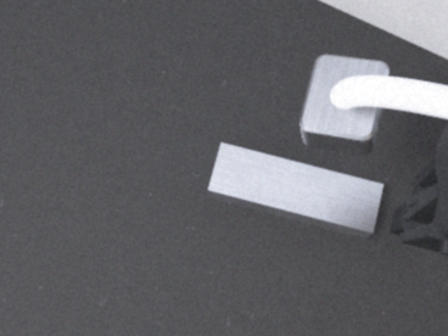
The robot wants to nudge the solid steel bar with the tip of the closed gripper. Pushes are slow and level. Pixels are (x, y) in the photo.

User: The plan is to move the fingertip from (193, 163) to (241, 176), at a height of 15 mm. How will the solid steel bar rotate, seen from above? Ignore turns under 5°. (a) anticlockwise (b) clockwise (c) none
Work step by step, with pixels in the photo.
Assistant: In the photo, it goes mostly right.
The center of mass is at (293, 190).
The push's line passes through the center of mass.
Pushing right, through the center of mass, slides it with almost no turn.
Answer: c
